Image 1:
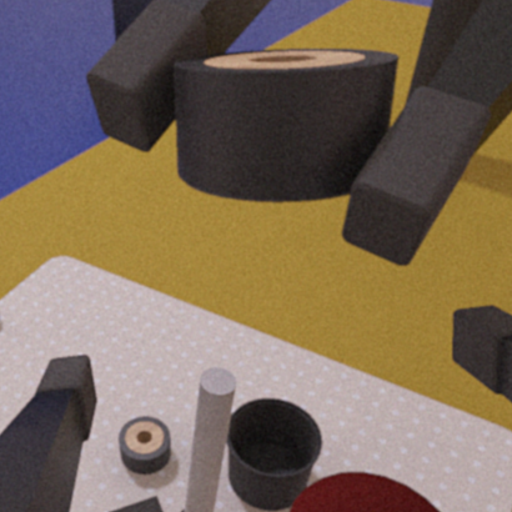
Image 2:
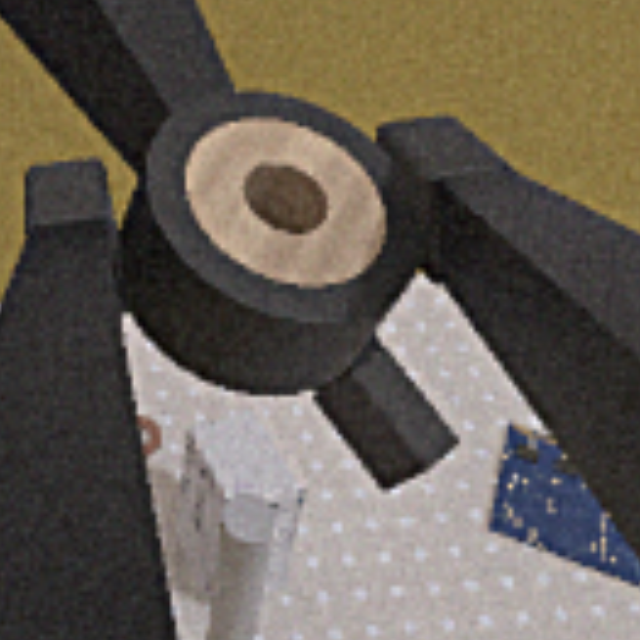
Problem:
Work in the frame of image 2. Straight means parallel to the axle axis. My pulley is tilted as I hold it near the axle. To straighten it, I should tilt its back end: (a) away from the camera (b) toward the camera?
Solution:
a

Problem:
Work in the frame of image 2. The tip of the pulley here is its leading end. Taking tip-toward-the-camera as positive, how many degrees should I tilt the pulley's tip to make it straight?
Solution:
5 degrees

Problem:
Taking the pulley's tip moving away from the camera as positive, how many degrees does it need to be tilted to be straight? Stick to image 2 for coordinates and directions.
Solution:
-5°

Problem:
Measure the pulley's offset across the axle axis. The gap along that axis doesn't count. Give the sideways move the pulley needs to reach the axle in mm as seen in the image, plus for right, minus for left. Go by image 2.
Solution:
+5.6 mm

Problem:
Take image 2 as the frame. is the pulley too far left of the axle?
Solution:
yes

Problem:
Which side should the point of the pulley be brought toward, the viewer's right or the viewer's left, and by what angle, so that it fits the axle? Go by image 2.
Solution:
The viewer's right, 14°

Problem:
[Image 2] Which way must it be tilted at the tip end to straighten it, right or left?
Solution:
right

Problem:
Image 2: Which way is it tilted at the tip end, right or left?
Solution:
left
